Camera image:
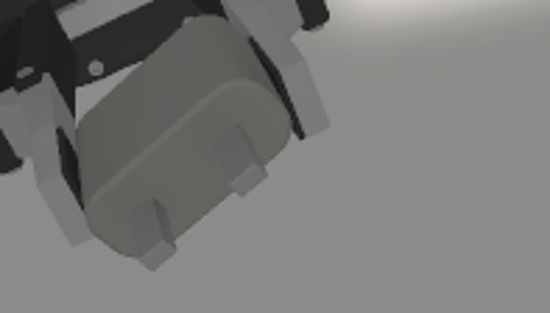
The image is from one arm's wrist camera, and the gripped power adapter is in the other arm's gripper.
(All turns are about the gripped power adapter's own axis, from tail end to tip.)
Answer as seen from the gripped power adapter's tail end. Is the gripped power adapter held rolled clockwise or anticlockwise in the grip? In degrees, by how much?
19.6° clockwise
